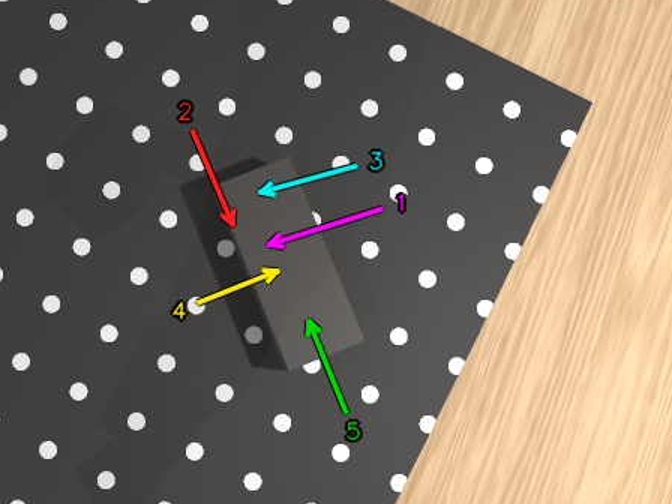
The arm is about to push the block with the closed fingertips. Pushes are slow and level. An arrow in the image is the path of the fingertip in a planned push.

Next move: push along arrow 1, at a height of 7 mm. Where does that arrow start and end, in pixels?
From (380, 209) to (269, 244)

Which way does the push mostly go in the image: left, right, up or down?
left

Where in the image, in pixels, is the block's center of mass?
(286, 266)

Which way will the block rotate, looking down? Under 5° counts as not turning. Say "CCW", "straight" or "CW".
CCW
